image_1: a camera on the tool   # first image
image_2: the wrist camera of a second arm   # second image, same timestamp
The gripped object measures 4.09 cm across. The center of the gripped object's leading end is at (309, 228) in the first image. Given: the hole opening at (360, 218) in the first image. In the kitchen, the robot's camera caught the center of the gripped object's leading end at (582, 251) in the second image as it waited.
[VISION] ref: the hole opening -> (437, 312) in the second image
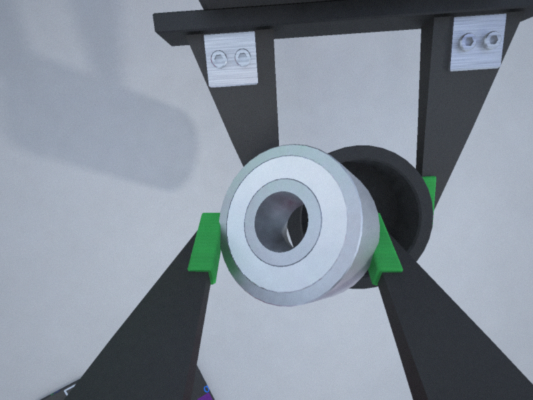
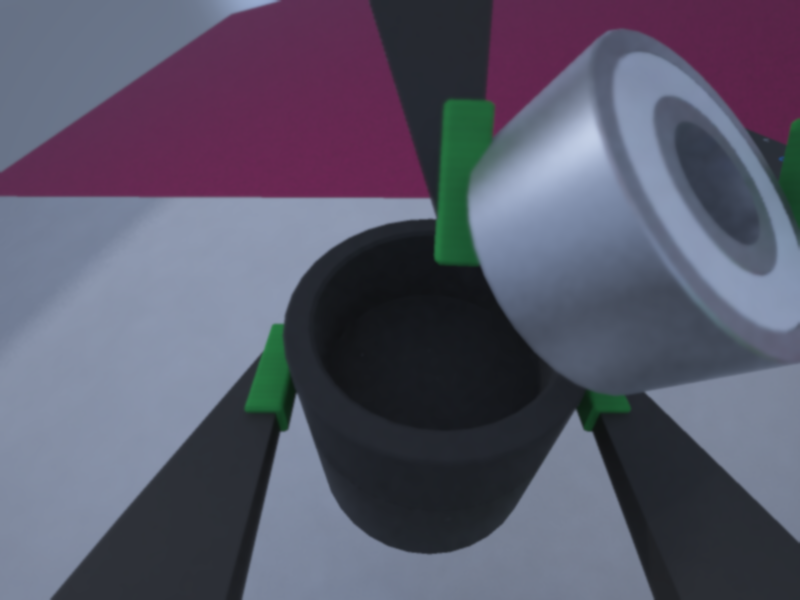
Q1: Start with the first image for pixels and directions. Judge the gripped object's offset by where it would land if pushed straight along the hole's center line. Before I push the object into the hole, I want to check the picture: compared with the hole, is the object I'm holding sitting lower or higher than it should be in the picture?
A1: lower

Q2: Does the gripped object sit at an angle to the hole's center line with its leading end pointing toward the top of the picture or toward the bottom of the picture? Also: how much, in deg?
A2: Down, 14 deg

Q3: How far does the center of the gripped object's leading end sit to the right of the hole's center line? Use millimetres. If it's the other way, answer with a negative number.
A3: -19.8

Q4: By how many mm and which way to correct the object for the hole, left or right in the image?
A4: 19.8 mm right

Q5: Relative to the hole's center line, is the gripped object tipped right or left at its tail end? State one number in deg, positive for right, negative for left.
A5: -31

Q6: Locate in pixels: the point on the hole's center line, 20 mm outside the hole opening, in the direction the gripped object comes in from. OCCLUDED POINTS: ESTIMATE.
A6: (382, 229)

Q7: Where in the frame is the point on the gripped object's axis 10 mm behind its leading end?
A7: (294, 224)

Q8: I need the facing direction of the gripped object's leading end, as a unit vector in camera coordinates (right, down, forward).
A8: [0.52, 0.18, 0.83]

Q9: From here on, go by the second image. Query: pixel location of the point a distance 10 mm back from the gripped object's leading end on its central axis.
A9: (648, 217)

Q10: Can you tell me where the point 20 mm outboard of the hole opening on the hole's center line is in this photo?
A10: (446, 216)

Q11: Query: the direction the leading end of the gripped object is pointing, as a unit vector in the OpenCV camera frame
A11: [-0.50, 0.34, 0.80]

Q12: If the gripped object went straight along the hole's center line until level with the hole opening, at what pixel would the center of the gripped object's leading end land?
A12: (556, 314)

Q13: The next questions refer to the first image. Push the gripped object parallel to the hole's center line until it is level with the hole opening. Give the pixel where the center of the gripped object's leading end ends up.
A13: (303, 221)
